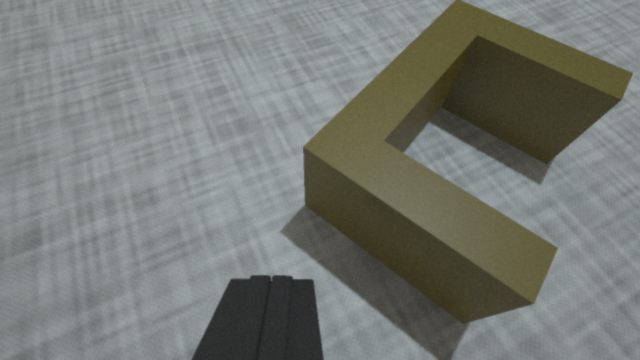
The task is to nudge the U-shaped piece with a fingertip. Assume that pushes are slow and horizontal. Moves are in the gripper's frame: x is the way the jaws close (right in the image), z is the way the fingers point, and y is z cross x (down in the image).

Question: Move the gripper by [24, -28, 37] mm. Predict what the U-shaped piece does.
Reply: It slides, and turns clockwise by about 10° (seen from above).
